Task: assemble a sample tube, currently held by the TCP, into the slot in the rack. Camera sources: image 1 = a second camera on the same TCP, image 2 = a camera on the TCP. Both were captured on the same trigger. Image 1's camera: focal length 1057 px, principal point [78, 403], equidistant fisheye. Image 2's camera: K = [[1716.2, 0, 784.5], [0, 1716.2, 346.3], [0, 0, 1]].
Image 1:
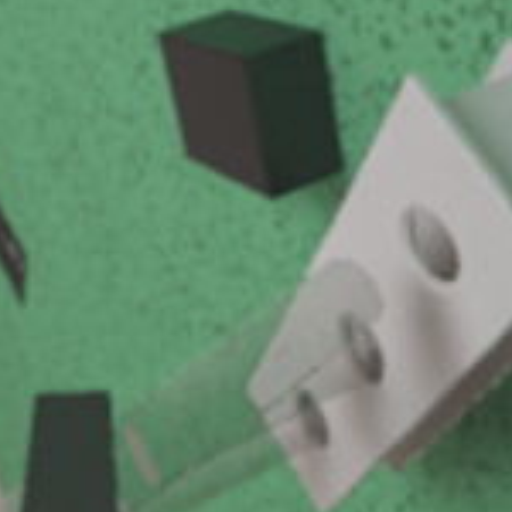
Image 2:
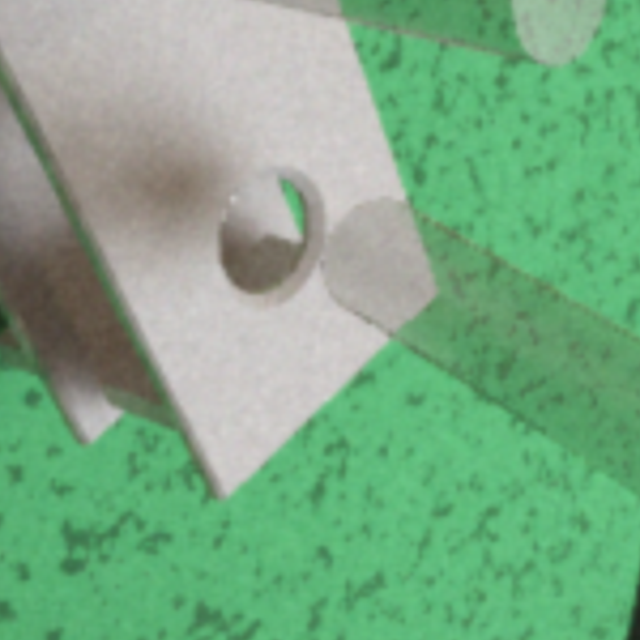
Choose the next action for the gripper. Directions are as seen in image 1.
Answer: Tilt the sample tube's back end 9.9° toward the top of the picture and 6.1° away from the viewer, pivoting on its leading end. Move the sample tube 0.5 mm toward the top of the picture and 1.7 mm toward the viewer. Then guide it straight in.
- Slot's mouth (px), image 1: [429, 250]
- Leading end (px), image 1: [356, 289]
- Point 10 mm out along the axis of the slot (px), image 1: [366, 279]
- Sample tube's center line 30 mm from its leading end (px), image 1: [172, 428]
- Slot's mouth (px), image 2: [273, 238]
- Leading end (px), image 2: [366, 250]
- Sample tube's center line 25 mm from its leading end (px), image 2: [589, 385]
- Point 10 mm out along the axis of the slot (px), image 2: [365, 266]
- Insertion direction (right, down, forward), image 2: [-0.86, -0.25, 0.45]
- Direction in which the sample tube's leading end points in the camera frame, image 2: [-0.75, -0.40, 0.52]
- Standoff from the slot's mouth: 10.7 mm
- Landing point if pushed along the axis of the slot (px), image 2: [266, 220]
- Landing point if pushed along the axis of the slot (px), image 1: [424, 257]
